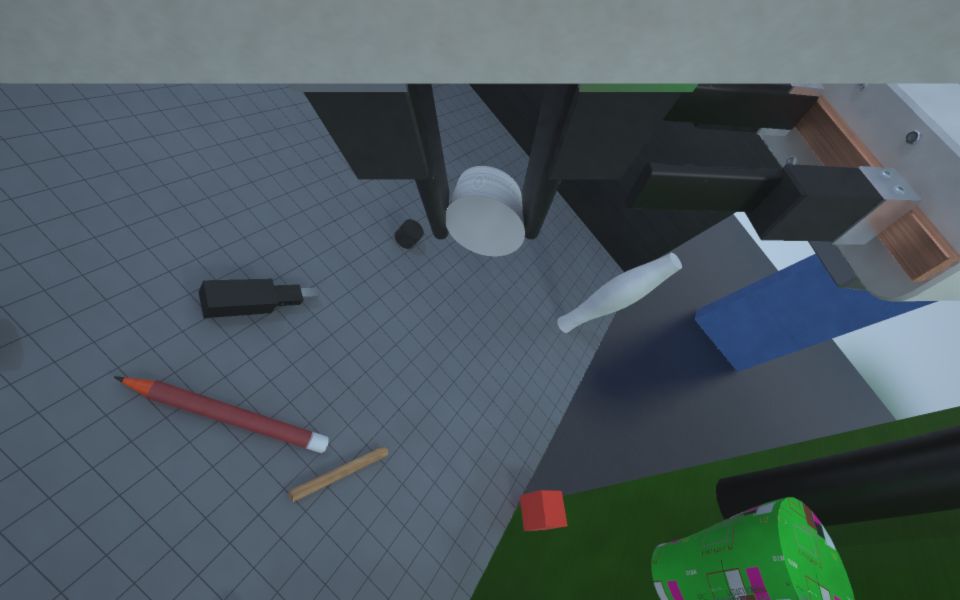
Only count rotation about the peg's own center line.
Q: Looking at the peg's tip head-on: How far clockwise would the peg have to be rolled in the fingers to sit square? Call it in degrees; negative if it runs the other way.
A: 22.2
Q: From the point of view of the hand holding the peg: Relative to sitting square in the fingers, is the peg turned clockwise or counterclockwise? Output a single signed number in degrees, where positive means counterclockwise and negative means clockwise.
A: -22.2
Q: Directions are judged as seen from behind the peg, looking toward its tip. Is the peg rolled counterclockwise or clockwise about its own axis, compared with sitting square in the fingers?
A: clockwise
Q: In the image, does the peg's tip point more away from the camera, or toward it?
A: away
